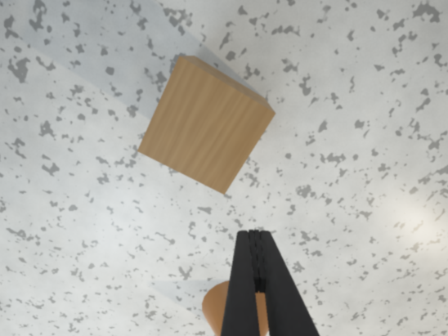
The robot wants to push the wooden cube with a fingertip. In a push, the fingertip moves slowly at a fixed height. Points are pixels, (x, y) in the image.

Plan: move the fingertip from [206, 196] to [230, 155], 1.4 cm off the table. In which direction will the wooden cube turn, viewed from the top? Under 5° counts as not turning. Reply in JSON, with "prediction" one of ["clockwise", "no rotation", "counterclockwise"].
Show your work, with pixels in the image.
In the image, it goes mostly up.
The center of mass is at [208, 121]. Projected to the push's height, it's at [210, 116].
The push's line passes right of the center of mass.
Pushing up, right of the center of mass, turns it counterclockwise.
Answer: {"prediction": "counterclockwise"}
